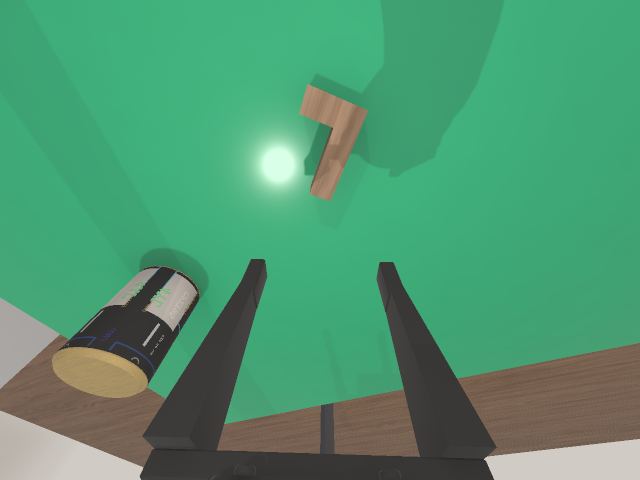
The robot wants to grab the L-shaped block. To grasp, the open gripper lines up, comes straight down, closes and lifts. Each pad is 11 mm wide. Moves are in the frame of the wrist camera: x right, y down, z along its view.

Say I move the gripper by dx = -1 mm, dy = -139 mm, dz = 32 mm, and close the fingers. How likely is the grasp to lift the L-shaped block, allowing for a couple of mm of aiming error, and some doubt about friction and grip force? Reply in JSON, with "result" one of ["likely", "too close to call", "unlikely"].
{"result": "unlikely"}

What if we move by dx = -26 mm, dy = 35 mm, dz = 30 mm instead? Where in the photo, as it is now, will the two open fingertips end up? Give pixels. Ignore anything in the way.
(238, 313) and (329, 316)

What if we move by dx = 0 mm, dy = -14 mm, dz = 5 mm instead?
(268, 243) and (375, 245)

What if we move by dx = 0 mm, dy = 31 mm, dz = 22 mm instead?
(273, 311) and (369, 313)

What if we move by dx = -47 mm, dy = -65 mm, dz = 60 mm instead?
(225, 181) and (302, 182)

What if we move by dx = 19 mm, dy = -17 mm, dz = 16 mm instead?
(302, 238) and (401, 240)

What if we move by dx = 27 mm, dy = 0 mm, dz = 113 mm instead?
(316, 255) and (376, 256)

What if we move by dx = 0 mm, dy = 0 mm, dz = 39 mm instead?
(278, 261) and (364, 263)

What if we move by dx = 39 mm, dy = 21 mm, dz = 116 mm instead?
(327, 275) and (387, 276)
